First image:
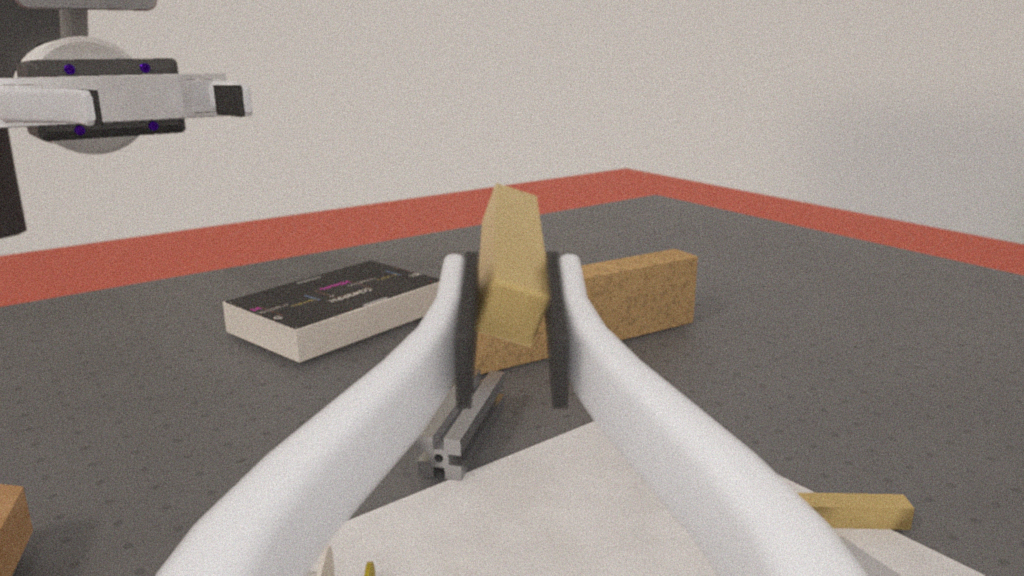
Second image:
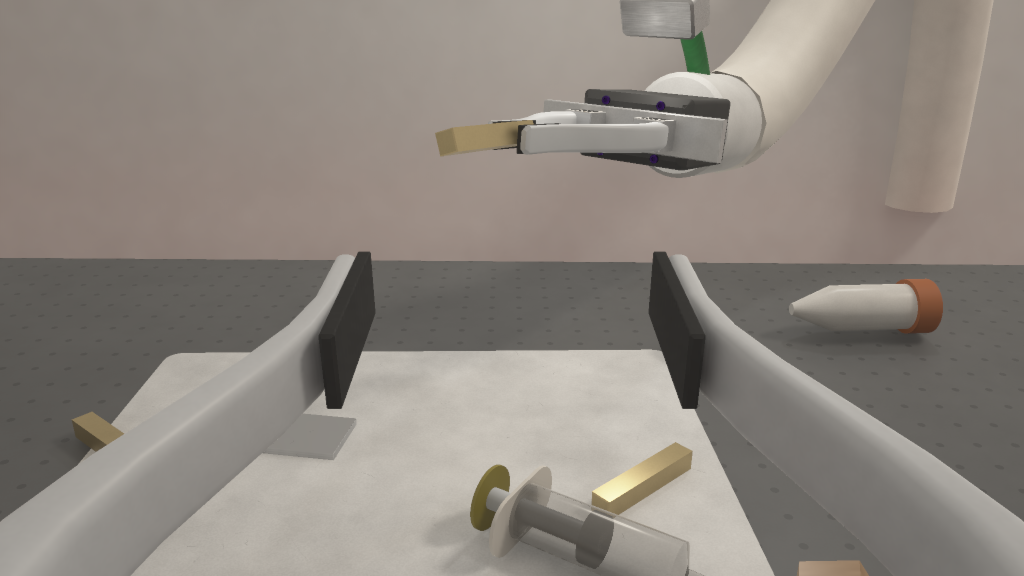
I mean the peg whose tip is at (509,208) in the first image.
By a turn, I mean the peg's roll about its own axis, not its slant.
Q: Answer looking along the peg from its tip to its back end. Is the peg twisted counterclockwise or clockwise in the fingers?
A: counterclockwise
